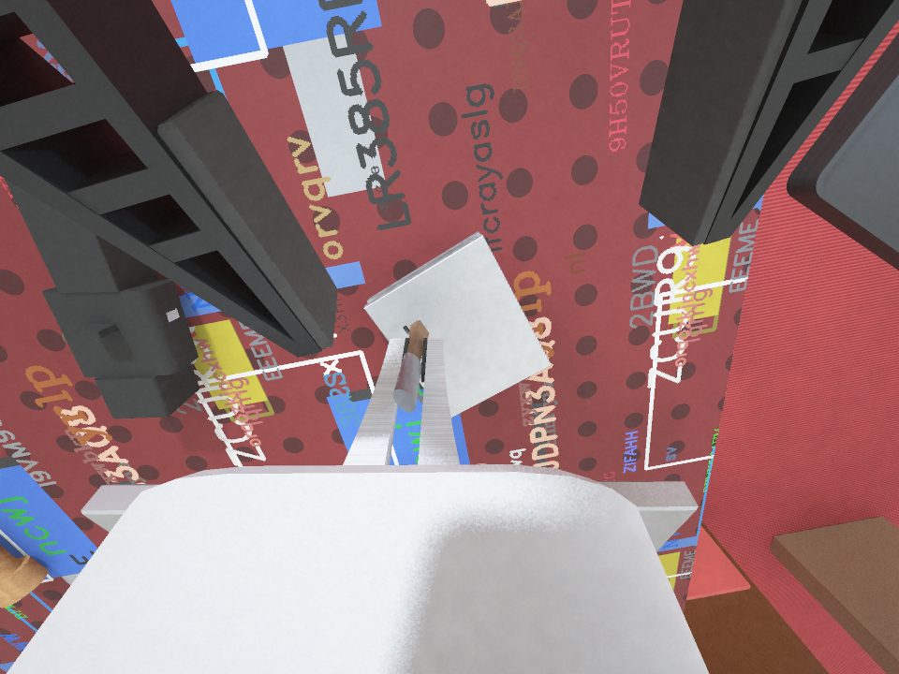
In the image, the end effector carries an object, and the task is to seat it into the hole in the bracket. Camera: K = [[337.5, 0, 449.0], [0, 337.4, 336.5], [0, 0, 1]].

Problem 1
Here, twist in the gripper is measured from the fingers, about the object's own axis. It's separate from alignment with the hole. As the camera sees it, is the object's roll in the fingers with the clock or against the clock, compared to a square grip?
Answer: against the clock
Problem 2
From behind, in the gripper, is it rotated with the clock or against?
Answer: against
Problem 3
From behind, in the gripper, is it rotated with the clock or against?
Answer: against
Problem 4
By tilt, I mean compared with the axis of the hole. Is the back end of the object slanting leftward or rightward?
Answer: It slants leftward.
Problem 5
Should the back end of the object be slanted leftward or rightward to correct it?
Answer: It should be slanted rightward.
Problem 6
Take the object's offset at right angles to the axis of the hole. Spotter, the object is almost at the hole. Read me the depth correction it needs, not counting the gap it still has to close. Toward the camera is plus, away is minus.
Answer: -5 mm
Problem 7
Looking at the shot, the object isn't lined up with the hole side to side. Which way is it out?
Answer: Right
